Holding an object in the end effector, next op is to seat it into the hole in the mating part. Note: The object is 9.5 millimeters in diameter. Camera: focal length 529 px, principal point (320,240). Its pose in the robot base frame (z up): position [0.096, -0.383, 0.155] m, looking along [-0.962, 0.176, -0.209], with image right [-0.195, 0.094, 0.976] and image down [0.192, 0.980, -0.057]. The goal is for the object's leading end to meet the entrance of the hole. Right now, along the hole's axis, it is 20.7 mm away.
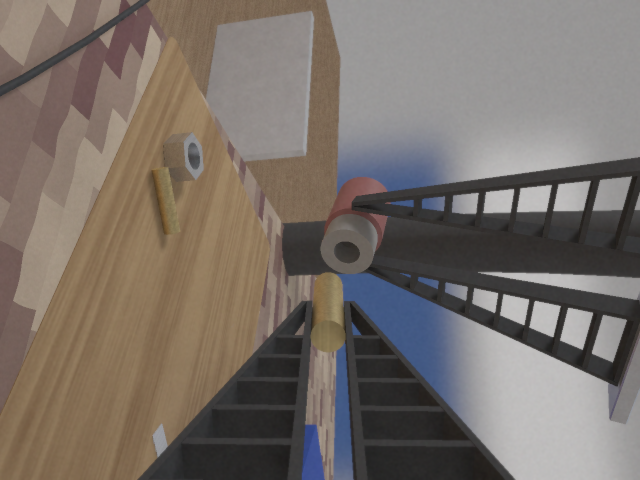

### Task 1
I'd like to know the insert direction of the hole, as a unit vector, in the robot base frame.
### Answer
[-0.93, -0.36, 0.08]

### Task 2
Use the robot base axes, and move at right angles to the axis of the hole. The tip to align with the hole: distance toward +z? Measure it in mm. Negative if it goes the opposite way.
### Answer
2

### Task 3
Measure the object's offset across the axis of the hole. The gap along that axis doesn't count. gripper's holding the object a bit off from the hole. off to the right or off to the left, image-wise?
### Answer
to the left

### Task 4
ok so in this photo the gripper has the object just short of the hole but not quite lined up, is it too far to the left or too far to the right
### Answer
too far to the left

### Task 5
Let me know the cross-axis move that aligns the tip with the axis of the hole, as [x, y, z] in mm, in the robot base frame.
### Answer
[0.0, 0.4, 2.4]

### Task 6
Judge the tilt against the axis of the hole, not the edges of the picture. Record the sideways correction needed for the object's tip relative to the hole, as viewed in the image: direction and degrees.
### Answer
Right, 7°

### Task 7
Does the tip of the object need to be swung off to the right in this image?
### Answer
Yes.

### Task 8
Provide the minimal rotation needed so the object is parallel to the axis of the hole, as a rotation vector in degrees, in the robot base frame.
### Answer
[-4, 14, 15]

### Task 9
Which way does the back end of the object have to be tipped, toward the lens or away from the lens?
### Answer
Away from the lens

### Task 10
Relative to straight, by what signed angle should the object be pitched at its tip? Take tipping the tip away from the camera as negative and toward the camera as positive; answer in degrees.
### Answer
+20°

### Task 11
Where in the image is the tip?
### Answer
(328,285)

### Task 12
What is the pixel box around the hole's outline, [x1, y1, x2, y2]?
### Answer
[333, 241, 359, 263]

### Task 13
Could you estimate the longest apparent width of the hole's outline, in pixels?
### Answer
27

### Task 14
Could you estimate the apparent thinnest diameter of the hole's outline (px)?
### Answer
21

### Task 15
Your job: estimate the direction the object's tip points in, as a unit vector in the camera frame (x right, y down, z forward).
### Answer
[0.02, -0.28, 0.96]

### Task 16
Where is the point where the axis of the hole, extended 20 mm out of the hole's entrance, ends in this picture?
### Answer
(335,285)

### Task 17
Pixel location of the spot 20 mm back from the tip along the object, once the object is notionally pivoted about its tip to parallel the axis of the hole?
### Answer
(314,325)

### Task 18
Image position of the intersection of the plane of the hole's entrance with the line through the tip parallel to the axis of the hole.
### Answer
(340,251)
